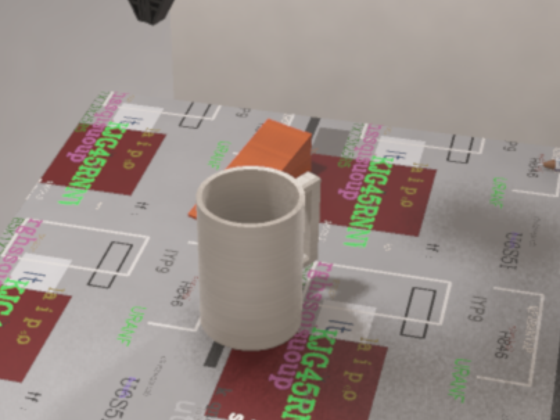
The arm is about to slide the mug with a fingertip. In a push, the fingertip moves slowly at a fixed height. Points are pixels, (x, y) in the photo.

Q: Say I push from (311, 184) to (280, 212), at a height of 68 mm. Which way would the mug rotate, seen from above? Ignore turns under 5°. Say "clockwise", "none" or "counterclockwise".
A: none
